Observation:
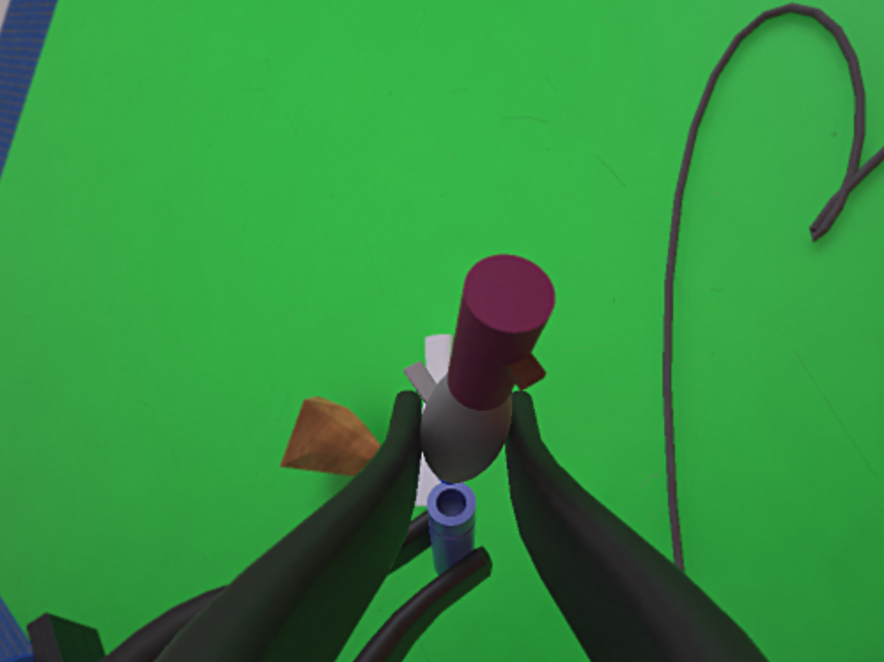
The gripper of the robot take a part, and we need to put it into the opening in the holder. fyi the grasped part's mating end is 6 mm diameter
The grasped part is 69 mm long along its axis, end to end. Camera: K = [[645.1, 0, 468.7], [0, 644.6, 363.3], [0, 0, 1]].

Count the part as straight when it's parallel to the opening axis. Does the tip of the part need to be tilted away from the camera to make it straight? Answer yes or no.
no
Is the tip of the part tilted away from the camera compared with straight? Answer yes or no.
yes
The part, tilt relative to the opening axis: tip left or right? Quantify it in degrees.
left, 7°
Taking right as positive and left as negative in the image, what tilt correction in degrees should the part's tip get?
7°
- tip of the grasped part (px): x=449, y=471
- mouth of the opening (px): x=451, y=502
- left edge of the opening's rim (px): x=436, y=503
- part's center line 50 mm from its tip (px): x=485, y=363
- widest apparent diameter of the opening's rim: 29 px
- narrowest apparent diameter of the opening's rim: 27 px
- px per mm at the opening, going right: 4.3
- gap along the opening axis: 14.9 mm
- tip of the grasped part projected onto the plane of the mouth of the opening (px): x=450, y=503
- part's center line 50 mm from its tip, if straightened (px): x=442, y=311
